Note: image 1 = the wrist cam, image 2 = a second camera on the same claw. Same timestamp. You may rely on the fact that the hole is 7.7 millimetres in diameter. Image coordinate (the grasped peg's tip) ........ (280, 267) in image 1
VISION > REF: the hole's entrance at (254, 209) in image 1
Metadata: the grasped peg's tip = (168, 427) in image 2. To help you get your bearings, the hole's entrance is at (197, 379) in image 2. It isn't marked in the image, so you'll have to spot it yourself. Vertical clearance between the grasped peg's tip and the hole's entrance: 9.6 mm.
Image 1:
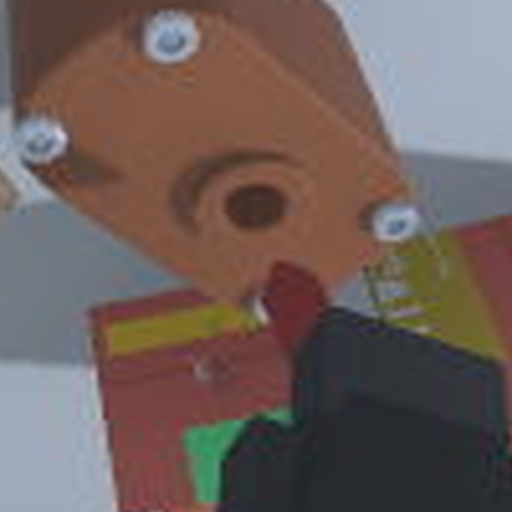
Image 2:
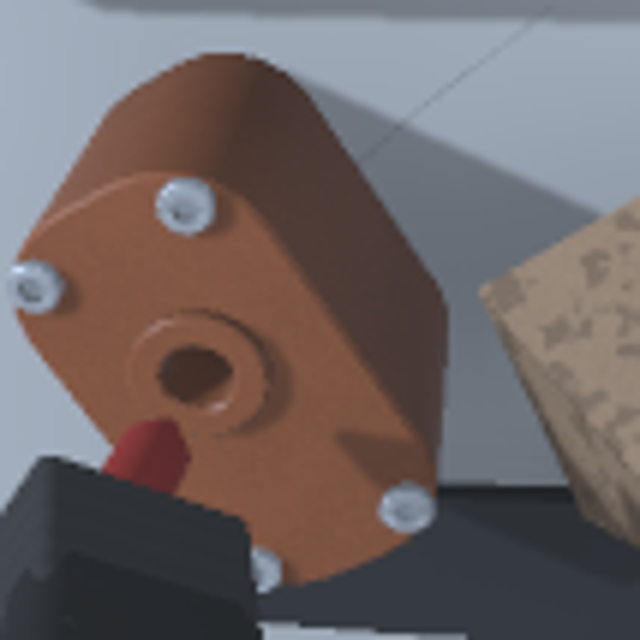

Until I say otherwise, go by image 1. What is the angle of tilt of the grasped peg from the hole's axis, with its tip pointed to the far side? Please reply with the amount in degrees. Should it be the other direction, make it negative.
0.7
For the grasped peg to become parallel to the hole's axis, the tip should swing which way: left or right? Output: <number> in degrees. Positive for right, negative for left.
6.1
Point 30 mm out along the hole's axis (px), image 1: (312, 409)
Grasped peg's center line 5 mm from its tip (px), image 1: (294, 298)
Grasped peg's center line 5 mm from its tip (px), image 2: (152, 456)
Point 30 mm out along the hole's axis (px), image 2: (131, 560)
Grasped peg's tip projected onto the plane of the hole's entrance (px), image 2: (187, 375)
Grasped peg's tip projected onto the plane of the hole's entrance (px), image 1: (263, 209)
